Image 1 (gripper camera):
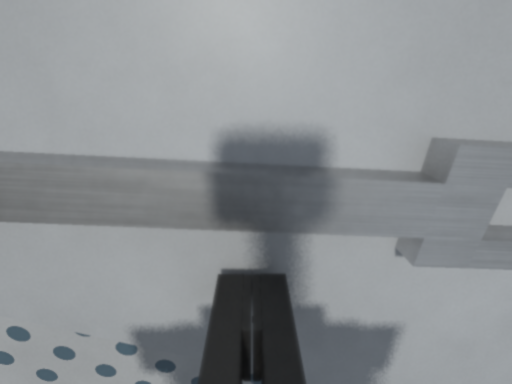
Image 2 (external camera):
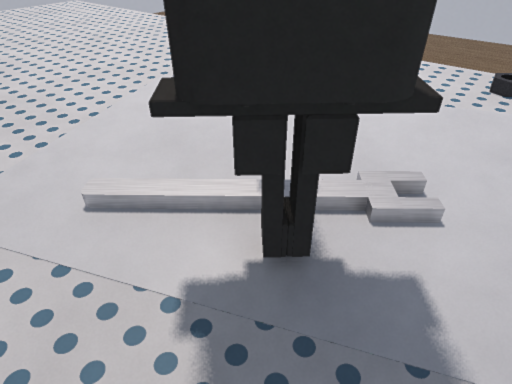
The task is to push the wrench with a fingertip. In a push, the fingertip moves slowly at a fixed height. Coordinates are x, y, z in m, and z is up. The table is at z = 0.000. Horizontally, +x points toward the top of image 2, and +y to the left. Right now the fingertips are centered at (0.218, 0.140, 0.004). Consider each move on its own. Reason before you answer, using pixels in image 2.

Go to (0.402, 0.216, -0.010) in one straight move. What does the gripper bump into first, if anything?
Path of the gripper's tip: (284, 241) to (186, 111)
Height above the table: 0.004 m to -0.010 m
After 0.021 m, a finger hits the wrench at (284, 205).
Answer: The wrench

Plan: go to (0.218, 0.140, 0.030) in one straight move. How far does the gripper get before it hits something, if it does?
Path of the gripper's tip: (284, 241) to (286, 197)
Height above the table: 0.004 m to 0.030 m
Nothing is in the way.
Answer: All the way

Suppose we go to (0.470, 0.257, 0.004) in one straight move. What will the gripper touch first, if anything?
Path of the gripper's tip: (284, 241) to (156, 72)
Height above the table: 0.004 m to 0.004 m
After 0.021 m, a finger hits the wrench at (283, 203).
Answer: The wrench

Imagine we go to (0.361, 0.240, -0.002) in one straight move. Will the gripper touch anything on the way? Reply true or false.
Path of the gripper's tip: (284, 241) to (148, 123)
Height above the table: 0.004 m to -0.002 m
After 0.022 m, a finger hits the wrench at (276, 204).
Answer: true

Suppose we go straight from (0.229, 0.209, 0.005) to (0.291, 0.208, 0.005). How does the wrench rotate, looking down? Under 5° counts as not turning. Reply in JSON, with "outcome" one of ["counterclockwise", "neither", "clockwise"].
Center of mass: (272, 194)
Path: (144, 226) to (170, 160)
Looking along the push, its line passes 0.064 m left of the center of mass.
Pushing on the left turns it clockwise.
Answer: {"outcome": "clockwise"}

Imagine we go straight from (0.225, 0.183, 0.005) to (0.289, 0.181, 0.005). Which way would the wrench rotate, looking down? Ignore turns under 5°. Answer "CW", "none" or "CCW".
Center of mass: (272, 194)
Path: (196, 231) to (211, 162)
Looking along the push, its line passes 0.038 m left of the center of mass.
Pushing on the left turns it clockwise.
Answer: CW

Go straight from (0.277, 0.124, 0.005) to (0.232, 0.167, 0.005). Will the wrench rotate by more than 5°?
Center of mass: (272, 194)
Path: (305, 171) to (228, 221)
Looking along the push, its line passes 0.001 m right of the center of mass.
That leaves almost no lever to turn it.
Answer: No
